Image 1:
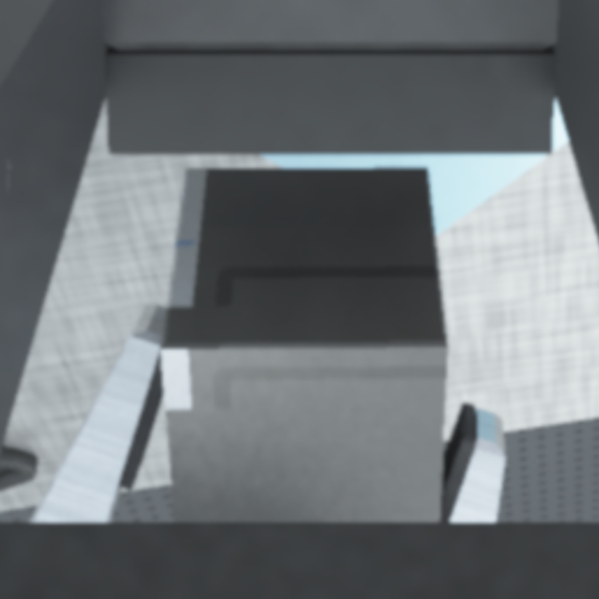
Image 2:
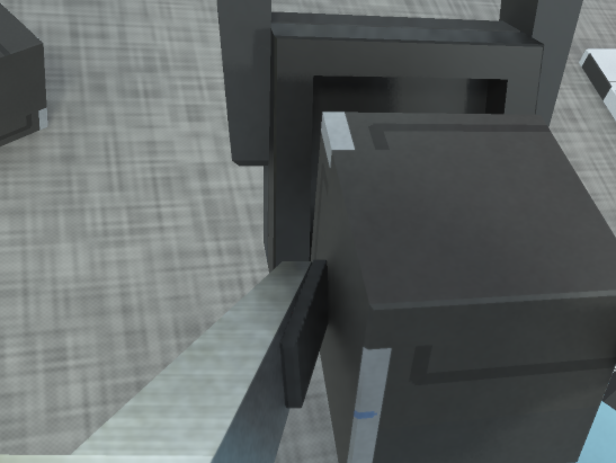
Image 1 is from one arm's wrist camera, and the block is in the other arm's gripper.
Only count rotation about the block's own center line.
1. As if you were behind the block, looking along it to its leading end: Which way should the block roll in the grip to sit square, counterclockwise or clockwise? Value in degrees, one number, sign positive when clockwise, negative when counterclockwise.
-10

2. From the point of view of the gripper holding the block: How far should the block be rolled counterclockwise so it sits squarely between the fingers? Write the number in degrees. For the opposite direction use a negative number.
10
